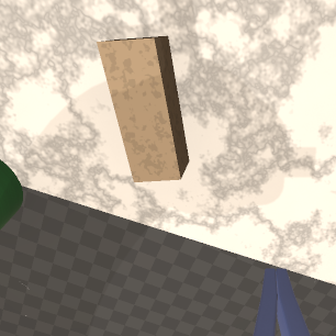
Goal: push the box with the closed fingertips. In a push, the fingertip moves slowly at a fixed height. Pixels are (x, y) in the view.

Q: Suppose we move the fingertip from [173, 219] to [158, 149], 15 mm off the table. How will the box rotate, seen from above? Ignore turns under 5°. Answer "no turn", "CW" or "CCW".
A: no turn
